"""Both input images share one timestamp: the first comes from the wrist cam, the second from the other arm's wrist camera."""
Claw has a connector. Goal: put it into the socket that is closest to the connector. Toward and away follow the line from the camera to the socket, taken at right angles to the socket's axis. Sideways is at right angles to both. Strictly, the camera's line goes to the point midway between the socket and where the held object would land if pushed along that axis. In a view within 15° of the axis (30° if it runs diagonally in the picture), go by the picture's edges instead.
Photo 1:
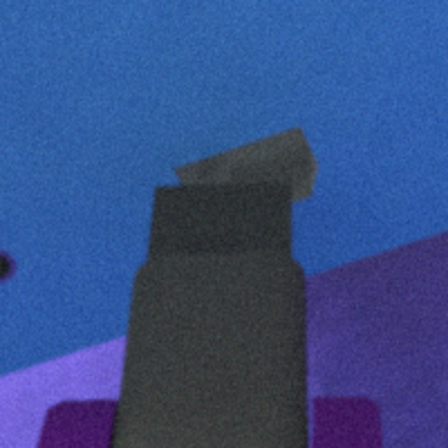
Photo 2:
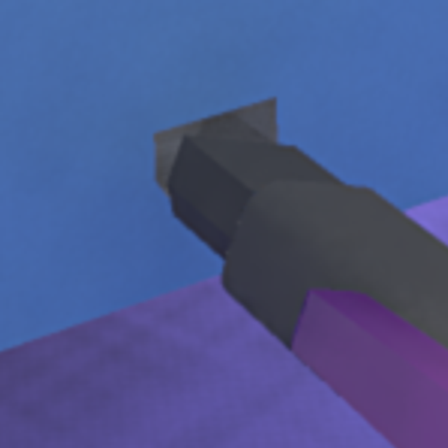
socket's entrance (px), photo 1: x=252, y=179
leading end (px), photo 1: x=224, y=214
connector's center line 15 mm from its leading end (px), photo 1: x=218, y=329
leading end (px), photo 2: x=225, y=178
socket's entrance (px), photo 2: x=217, y=154
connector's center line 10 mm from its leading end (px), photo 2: x=290, y=232
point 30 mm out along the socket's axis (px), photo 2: x=427, y=304
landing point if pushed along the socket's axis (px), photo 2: x=195, y=156
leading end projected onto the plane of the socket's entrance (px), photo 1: x=228, y=183

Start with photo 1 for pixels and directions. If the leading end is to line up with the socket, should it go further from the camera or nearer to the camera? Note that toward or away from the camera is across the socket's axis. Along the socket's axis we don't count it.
nearer

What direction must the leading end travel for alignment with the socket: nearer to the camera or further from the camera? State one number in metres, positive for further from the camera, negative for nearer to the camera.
-0.0007

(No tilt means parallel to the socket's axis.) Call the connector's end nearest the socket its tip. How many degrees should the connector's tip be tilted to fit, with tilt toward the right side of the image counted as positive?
2°

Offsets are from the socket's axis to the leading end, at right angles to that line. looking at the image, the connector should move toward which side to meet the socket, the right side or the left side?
the right side

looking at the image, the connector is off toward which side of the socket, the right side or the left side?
the left side

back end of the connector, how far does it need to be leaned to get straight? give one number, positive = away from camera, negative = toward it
-3°

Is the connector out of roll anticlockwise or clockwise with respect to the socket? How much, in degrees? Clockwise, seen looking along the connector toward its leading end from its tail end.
21° clockwise
